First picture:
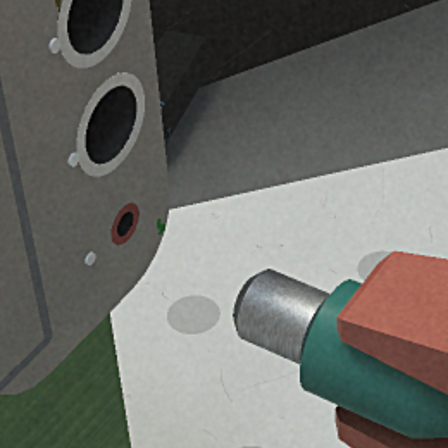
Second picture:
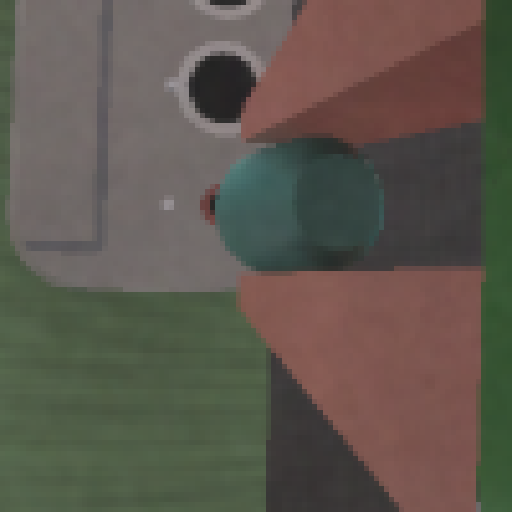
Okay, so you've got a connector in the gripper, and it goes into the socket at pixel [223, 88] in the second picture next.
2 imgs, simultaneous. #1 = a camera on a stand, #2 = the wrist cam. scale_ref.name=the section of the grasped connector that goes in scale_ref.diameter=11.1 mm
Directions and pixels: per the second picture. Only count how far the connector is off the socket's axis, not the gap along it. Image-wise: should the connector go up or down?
Up
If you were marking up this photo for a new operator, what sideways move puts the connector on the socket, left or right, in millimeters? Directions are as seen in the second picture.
Right, 2 mm
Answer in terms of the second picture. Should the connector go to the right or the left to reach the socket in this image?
The right
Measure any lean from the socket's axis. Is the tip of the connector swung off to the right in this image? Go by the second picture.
No.
